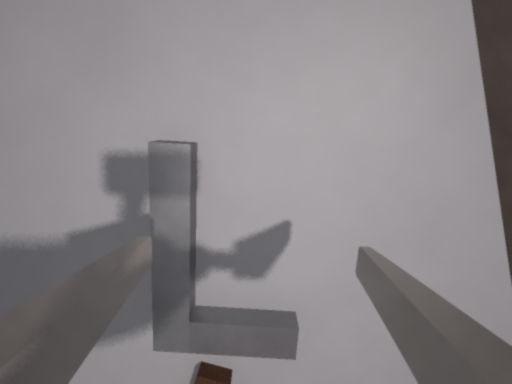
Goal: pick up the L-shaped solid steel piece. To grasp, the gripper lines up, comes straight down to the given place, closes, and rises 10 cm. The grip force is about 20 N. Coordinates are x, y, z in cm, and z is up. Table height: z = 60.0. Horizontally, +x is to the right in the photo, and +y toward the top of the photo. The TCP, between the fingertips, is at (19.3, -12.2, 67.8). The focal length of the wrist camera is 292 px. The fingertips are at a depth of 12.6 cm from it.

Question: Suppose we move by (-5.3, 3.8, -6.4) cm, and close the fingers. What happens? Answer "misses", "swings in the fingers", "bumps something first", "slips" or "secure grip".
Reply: swings in the fingers

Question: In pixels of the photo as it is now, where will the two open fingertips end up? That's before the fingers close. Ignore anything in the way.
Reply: (99, 149) and (243, 156)
